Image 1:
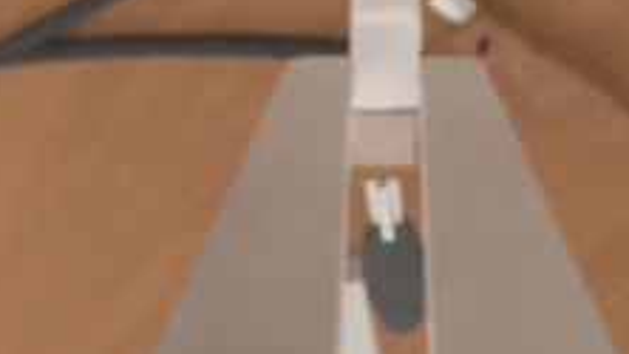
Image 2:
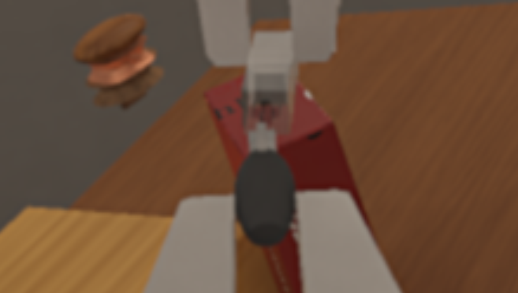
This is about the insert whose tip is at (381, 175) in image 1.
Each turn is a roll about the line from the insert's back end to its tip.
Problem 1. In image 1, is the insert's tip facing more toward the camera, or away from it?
toward

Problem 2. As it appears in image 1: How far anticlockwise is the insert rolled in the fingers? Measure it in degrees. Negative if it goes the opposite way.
-3
